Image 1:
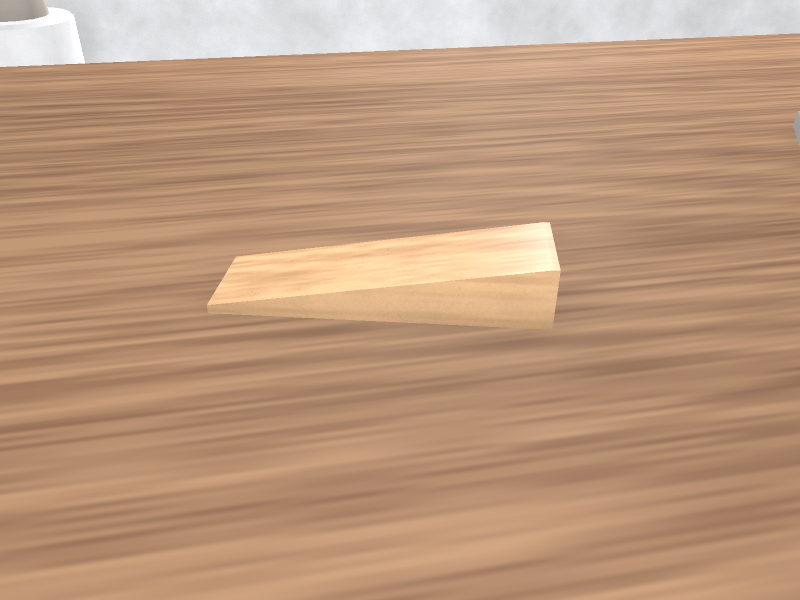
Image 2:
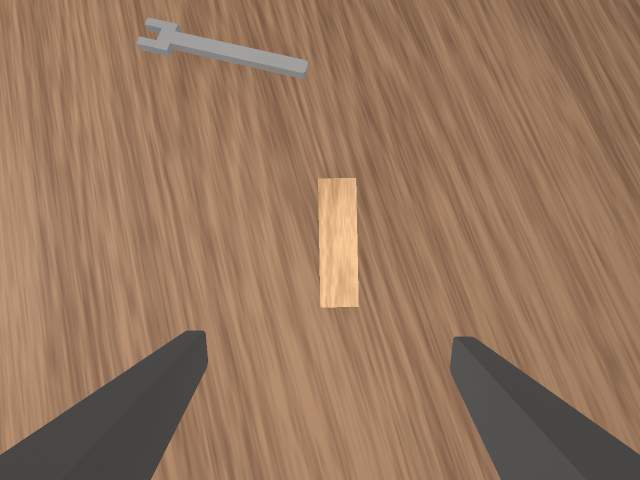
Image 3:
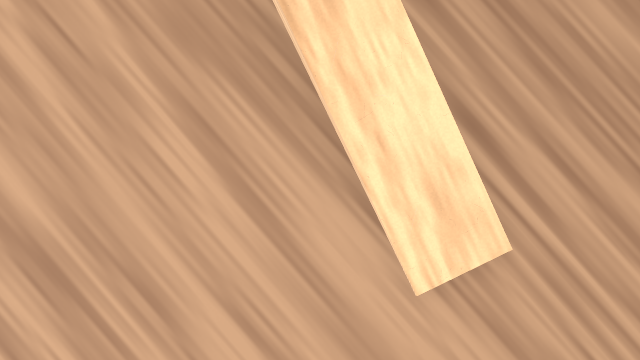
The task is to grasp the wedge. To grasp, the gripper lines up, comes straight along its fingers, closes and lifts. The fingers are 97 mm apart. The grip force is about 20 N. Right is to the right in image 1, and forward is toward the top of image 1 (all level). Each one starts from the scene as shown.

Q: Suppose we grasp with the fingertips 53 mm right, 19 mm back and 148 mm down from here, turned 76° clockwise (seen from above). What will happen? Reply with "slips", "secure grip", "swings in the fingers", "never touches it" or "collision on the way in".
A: collision on the way in

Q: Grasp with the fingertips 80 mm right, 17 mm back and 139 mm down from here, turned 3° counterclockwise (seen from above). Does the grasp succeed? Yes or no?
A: Yes

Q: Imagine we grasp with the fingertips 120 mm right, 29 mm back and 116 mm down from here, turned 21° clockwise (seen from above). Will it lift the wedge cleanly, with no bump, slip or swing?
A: No.

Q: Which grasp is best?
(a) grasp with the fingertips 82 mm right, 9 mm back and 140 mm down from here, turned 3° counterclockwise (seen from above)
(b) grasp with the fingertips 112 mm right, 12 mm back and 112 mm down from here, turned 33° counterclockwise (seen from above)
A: (a)

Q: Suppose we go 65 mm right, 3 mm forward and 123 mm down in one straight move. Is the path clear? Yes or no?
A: Yes

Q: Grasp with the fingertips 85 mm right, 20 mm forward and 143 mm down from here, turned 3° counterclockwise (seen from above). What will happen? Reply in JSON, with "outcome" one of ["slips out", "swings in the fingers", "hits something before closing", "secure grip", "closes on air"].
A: {"outcome": "hits something before closing"}
